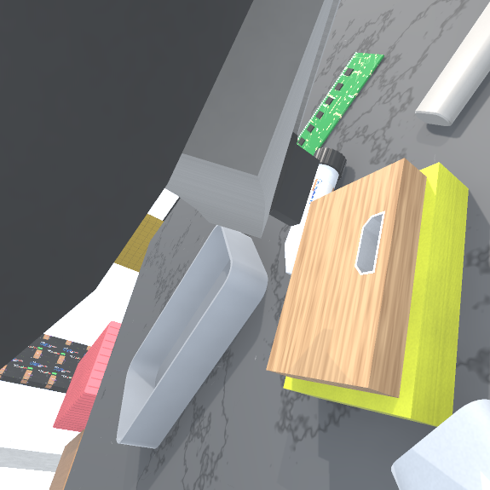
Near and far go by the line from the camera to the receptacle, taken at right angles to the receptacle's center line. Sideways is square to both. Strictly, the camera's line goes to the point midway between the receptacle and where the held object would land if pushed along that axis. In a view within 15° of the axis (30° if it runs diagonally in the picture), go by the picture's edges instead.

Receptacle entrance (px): (368, 243)
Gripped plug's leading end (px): (303, 194)
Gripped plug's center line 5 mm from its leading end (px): (290, 187)
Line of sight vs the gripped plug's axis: 65°
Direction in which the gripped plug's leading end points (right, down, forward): [0.78, 0.41, 0.48]
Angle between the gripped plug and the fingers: 58°
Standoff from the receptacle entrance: 35.6 mm
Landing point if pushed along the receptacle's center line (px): (376, 241)
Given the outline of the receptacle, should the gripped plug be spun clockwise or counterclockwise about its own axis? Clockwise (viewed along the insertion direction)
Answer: Counterclockwise
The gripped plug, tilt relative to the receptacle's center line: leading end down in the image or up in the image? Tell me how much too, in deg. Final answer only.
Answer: 0°
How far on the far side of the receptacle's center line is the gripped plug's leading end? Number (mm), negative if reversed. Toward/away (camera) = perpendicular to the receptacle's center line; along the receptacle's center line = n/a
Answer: -3.0
